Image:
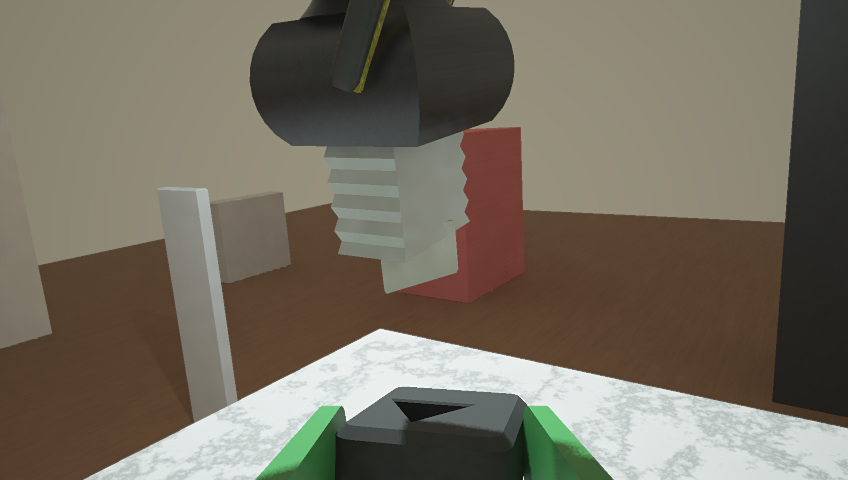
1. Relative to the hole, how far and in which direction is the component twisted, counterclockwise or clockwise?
It's twisted 16° clockwise.
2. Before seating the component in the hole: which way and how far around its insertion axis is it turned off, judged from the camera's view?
clockwise 16°
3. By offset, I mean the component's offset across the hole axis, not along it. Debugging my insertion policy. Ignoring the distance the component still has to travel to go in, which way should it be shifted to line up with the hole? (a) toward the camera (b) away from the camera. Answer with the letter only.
b
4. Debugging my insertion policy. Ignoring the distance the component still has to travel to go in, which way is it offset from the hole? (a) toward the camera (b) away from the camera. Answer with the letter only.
a
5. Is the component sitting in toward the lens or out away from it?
in
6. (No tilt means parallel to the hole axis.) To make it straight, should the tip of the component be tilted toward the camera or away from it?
The tip should be tilted 21° toward the camera.
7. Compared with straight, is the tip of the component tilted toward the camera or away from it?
The tip is tilted 21° away from the camera.
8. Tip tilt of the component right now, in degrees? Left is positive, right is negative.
-6°
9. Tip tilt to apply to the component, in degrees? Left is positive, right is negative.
+6°
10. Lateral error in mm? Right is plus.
-3.7 mm
